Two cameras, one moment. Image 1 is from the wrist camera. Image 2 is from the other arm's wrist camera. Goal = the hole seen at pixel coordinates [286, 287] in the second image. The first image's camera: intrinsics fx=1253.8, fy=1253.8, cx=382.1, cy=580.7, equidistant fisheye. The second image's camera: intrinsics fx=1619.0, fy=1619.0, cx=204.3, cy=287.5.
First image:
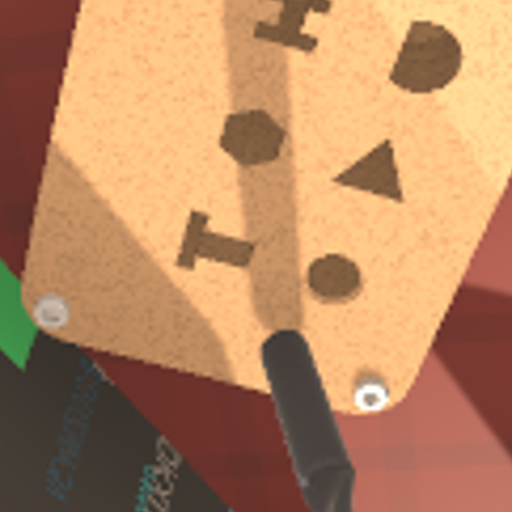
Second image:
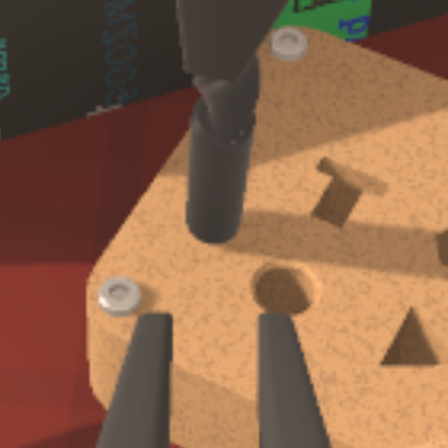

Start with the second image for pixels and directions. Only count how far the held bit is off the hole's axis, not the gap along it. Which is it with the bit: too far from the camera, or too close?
Too far from the camera, 8 mm.
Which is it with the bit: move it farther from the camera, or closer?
Move it closer to the camera, 8 mm.
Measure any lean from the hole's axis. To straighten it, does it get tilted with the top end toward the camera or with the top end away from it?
Top away
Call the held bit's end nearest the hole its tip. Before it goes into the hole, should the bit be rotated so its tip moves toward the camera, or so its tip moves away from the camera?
It should be rotated so its tip moves toward the camera.
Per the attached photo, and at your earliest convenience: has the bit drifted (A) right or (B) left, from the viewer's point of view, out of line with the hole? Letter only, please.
B
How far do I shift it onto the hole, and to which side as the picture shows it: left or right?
11 mm to the right
